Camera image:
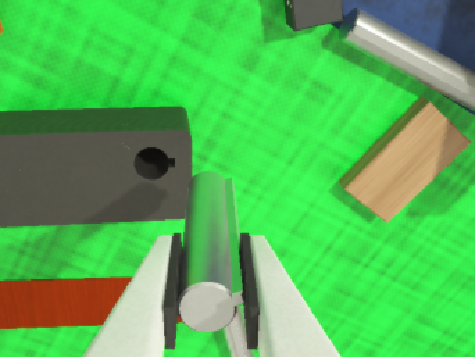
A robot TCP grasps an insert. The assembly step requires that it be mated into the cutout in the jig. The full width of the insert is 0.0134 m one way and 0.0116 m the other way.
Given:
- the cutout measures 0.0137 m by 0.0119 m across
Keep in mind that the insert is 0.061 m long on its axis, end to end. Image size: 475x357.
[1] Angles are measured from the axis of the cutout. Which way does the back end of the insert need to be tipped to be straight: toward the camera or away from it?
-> The back end needs to be tipped away from the camera.
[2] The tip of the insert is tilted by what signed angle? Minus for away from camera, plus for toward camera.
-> -5°
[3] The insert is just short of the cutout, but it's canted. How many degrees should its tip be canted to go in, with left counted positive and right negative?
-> +5°
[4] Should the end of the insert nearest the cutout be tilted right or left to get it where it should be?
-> left
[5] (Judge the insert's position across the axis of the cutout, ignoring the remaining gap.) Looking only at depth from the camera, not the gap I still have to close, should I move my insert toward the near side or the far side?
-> Toward the far side.
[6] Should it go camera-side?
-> No.
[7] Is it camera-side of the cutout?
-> Yes.
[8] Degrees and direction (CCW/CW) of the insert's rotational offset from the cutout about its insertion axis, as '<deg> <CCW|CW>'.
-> 19 CCW
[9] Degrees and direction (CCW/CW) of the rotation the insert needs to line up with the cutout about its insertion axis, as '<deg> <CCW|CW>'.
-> 19 CW
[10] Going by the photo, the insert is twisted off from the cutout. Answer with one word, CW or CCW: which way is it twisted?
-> CCW
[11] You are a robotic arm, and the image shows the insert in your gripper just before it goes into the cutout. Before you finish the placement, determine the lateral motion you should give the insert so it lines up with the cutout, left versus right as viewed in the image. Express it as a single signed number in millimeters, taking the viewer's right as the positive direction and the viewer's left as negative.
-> -16 mm
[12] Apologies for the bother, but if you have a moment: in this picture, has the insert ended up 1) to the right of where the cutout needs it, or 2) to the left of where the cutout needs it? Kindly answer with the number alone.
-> 1
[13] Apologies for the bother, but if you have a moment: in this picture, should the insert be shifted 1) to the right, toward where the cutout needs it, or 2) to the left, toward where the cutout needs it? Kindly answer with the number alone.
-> 2
